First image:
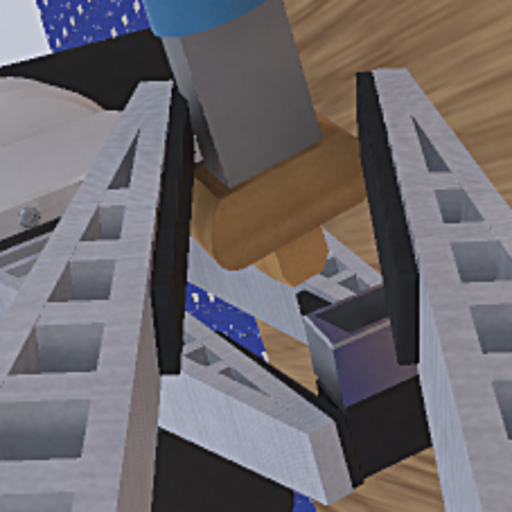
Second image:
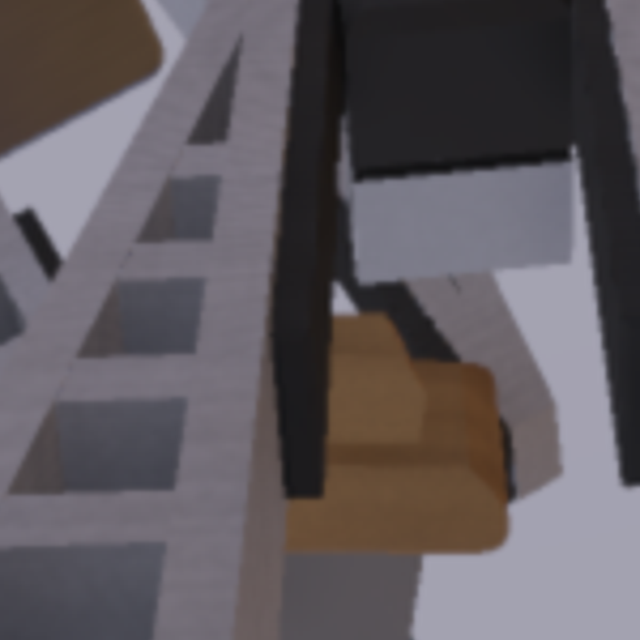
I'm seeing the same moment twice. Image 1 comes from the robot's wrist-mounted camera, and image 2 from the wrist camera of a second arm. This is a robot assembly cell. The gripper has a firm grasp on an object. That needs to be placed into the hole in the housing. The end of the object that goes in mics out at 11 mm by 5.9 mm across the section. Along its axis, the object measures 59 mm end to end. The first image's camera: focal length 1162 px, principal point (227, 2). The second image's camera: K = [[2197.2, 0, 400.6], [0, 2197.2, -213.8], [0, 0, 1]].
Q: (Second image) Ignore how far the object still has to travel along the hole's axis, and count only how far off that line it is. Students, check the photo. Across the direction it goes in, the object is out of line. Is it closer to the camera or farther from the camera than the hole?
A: Closer

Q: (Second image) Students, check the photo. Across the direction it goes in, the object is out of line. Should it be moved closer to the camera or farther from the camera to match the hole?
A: Farther

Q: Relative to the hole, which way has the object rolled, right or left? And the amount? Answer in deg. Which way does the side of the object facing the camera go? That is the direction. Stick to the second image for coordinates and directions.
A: 3 deg left

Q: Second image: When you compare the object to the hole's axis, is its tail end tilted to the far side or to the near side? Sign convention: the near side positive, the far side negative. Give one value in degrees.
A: -3

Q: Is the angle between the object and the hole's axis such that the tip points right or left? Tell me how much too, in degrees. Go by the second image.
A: 7 deg right
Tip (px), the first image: (301, 272)
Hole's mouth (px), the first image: (363, 310)
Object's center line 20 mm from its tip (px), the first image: (263, 152)
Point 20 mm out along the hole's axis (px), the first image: (340, 186)
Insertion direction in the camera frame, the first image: [0.20, 0.93, 0.31]
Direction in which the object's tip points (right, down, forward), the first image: [0.27, 0.88, 0.40]
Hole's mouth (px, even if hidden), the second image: (457, 229)
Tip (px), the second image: (353, 334)
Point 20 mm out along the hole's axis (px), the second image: (460, 416)
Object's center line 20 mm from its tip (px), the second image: (334, 499)
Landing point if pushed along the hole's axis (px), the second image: (348, 243)
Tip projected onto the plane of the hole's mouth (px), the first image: (313, 330)

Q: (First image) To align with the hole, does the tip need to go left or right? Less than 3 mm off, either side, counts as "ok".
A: Right

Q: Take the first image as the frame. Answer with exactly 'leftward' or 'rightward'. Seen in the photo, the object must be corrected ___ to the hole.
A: rightward
